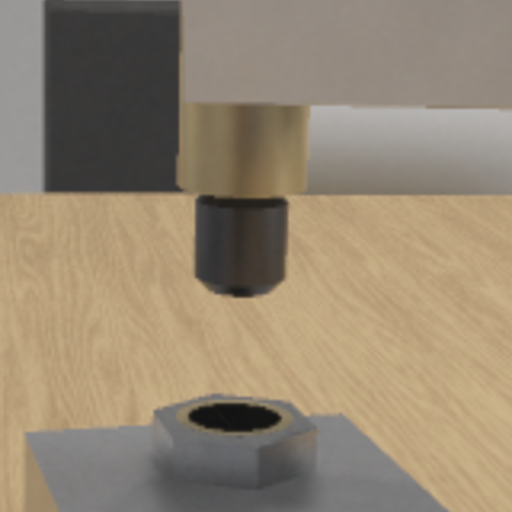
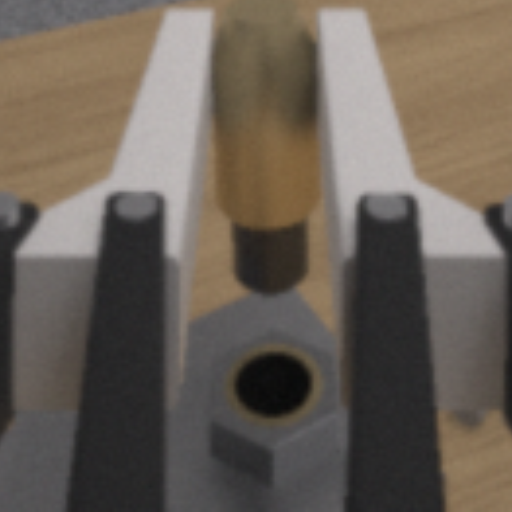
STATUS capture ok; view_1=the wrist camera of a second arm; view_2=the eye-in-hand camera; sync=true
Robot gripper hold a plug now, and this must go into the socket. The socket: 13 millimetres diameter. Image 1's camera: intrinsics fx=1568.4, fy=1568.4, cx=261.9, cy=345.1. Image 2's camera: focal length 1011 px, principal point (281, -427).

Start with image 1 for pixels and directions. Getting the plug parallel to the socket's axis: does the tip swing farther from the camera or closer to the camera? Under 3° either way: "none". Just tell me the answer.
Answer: none
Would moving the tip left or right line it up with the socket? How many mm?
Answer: 0 mm
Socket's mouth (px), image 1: (234, 417)
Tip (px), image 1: (239, 289)
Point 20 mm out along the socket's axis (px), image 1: (238, 275)
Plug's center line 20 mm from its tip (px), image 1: (243, 141)
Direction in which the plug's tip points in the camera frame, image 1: [-0.03, 0.96, 0.27]
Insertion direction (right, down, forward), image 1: [-0.03, 0.96, 0.26]
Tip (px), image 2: (271, 277)
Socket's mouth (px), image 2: (273, 383)
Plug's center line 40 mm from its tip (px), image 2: (263, 35)
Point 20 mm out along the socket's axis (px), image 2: (270, 264)
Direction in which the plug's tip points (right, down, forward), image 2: [0.03, 1.00, 0.04]
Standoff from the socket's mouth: 18 mm
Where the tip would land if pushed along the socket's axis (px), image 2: (274, 384)
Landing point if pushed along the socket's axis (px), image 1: (235, 417)
